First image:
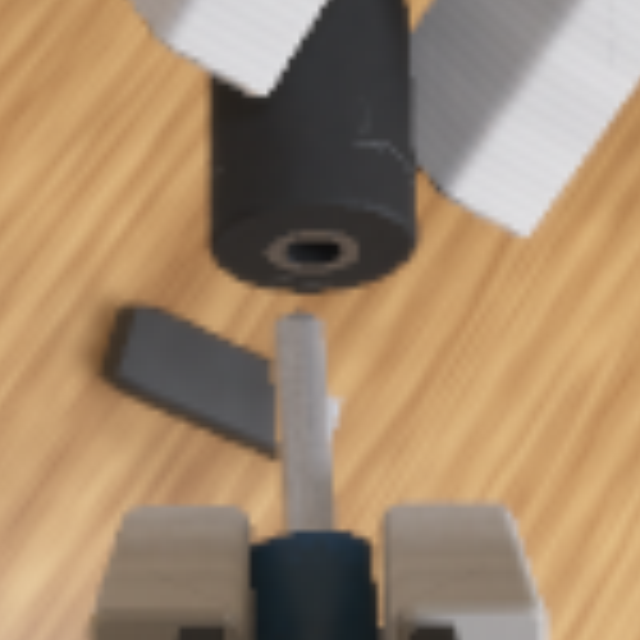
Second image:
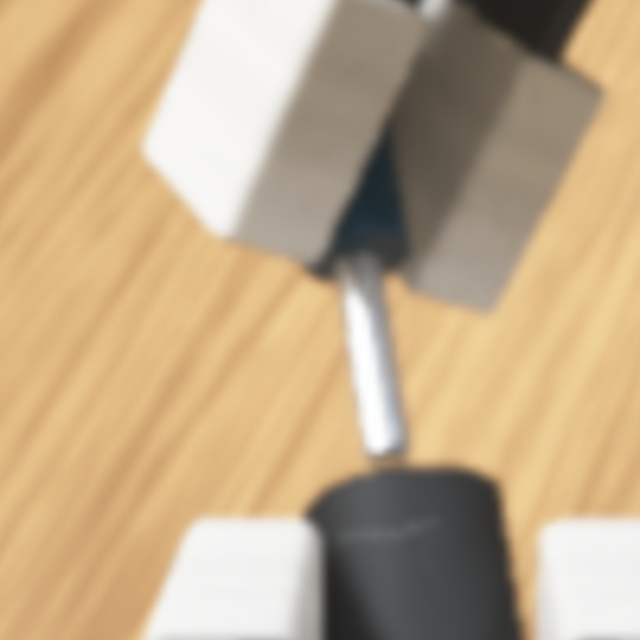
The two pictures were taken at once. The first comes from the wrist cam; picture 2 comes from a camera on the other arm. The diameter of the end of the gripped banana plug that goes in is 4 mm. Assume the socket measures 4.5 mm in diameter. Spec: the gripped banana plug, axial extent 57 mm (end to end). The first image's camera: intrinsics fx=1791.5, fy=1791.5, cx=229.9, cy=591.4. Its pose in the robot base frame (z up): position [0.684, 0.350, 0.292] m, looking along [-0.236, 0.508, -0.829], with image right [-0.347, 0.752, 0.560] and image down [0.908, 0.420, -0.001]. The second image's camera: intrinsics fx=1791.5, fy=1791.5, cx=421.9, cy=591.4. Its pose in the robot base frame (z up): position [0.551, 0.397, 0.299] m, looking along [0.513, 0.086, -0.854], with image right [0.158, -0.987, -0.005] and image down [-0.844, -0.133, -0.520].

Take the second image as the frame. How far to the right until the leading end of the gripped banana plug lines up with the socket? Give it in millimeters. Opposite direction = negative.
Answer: 0.5
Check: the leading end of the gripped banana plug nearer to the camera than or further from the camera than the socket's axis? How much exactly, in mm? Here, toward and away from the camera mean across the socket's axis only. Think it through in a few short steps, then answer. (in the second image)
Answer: The second image: tip at [389, 462], socket at [401, 501]
The first image: tip at [296, 319], socket at [313, 251]
Let g be the gap along the axis, d the offset away from the second image's camera, and s the offset to the right in the second image
s ≈ -0.5 mm
In the second image it looks 3.1 mm out along the axis: 0.93 g - 0.36 d = 3.1
In the first image it looks 5.0 mm out along the axis: 0.9 g + 0.33 d - 0.29 s = 5.0
Solving: g = 4.4 mm, d = 2.7 mm
Answer: 2.7 mm further
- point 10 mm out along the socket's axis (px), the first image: [316, 377]
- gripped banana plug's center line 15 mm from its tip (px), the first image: [308, 509]
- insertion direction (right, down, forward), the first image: [-0.01, -0.97, 0.26]
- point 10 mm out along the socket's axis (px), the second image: [385, 383]
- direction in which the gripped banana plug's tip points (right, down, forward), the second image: [0.16, 0.94, -0.29]
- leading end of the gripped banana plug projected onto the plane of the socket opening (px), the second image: [397, 514]
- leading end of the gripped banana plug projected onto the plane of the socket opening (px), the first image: [295, 265]
